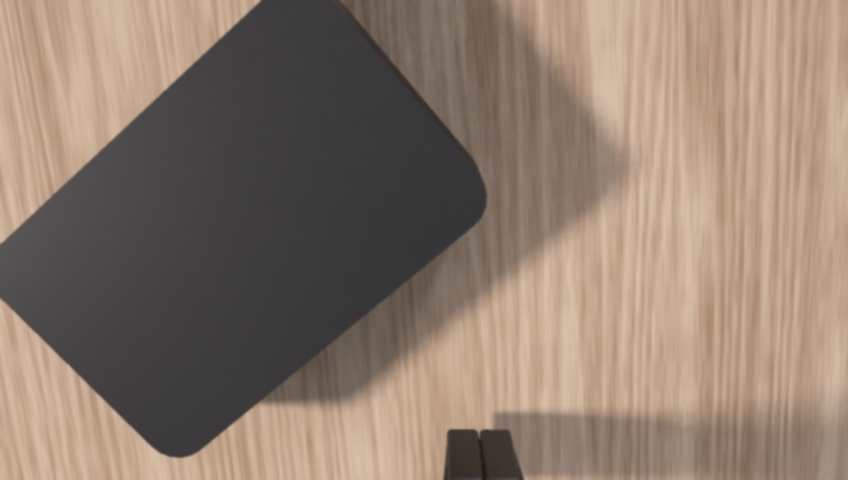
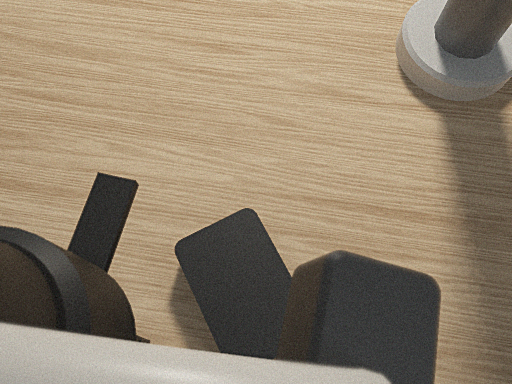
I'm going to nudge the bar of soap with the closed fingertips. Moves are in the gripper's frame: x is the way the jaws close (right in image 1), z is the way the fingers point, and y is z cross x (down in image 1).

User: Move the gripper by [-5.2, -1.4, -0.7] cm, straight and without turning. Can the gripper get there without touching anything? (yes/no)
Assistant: no

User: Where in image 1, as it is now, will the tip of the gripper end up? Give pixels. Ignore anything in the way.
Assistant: [230, 416]

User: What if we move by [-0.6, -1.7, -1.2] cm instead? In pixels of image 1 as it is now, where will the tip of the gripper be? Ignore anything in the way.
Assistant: [453, 413]

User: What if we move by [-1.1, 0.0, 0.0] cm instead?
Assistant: [430, 461]

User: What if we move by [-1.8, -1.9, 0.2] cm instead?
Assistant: [394, 377]

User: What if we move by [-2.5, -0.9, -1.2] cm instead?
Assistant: [360, 452]
